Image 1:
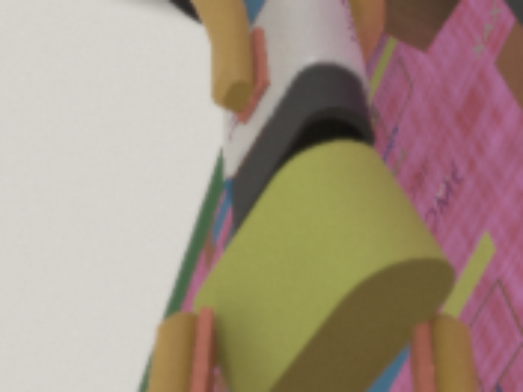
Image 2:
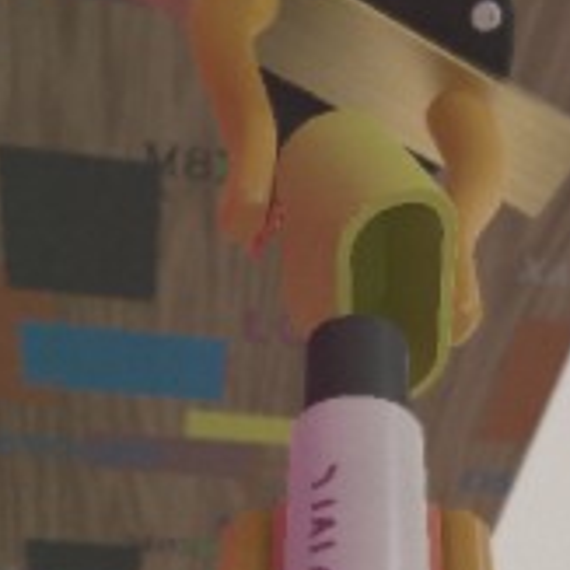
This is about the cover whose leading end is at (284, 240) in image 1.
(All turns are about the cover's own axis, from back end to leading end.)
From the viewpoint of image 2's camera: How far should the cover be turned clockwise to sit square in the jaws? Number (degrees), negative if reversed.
33
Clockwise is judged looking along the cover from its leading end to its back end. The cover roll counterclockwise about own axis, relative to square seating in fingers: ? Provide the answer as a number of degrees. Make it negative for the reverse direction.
33
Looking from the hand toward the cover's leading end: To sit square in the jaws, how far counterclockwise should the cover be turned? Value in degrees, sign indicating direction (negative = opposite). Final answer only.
33
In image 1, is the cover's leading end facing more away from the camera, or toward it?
Away
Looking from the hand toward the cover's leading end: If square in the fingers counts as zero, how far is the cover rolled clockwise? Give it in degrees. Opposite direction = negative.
33
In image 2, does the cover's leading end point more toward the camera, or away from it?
Toward
